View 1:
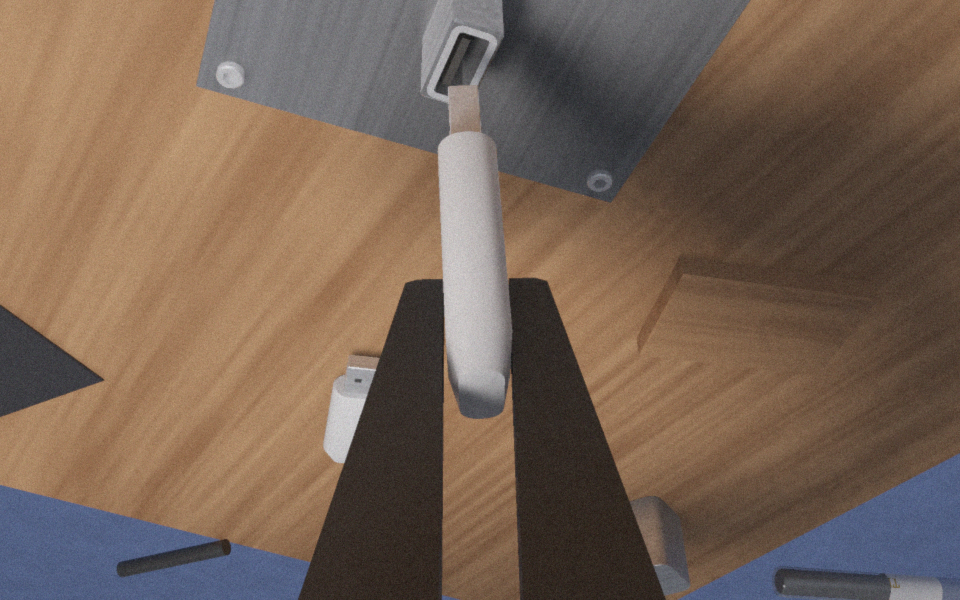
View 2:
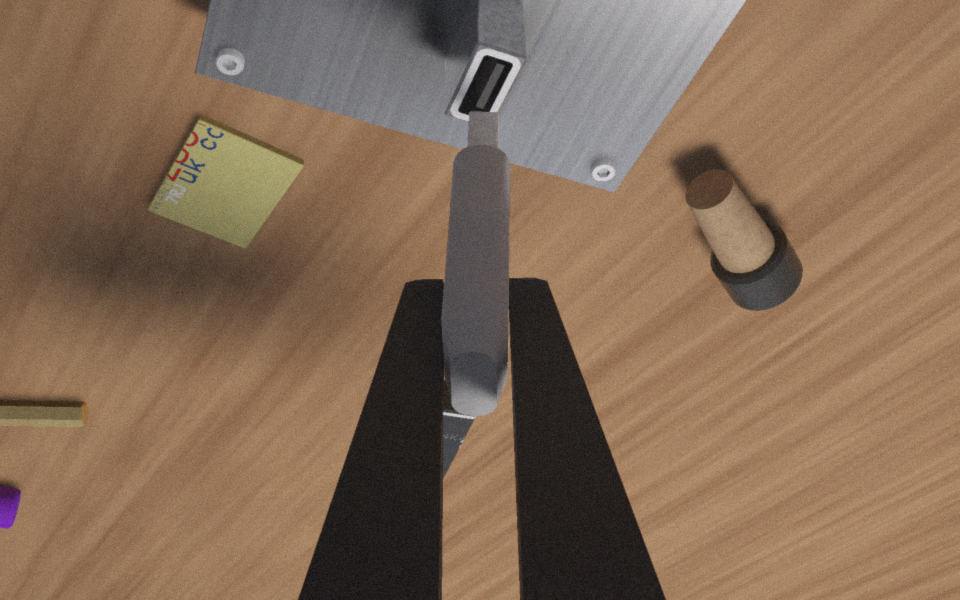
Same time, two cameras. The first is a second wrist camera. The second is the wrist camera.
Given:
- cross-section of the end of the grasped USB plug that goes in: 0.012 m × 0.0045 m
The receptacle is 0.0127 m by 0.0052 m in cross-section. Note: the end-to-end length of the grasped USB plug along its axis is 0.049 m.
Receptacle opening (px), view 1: (461, 66)
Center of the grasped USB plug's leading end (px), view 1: (463, 113)
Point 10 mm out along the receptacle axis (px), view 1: (461, 107)
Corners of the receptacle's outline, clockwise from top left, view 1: (459, 31), (490, 41), (462, 100), (432, 91)
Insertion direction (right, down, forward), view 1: [-0.01, -0.77, 0.64]
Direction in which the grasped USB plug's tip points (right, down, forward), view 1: [-0.06, -0.82, 0.57]
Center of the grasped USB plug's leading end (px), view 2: (483, 142)
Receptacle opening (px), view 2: (484, 88)
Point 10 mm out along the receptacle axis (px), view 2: (485, 128)
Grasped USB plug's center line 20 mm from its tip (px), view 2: (480, 226)
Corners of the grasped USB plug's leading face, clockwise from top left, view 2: (469, 110), (498, 110), (498, 172), (470, 172)
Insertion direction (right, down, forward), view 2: [-0.01, -0.77, 0.64]
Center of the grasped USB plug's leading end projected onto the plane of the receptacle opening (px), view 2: (482, 91)
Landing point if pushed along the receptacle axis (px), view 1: (463, 62)
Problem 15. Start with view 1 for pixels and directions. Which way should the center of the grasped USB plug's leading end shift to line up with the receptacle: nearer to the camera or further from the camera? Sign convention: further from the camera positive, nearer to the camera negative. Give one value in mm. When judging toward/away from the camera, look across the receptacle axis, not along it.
+0.8
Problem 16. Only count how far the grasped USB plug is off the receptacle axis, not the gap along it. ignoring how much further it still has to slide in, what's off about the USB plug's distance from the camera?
it's too close
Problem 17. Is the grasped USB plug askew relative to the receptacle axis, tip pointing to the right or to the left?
Left
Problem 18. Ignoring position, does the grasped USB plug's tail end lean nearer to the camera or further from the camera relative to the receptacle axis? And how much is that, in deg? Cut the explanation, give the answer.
5 deg further
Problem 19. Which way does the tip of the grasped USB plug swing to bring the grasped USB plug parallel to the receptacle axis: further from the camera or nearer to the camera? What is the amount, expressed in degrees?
5 deg further
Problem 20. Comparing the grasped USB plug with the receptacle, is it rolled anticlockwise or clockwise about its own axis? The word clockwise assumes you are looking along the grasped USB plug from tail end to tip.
Anticlockwise
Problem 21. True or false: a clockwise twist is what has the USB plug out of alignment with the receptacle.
False
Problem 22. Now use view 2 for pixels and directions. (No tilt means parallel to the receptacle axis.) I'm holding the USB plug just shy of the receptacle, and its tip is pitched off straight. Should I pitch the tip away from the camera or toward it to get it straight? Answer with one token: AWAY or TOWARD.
TOWARD
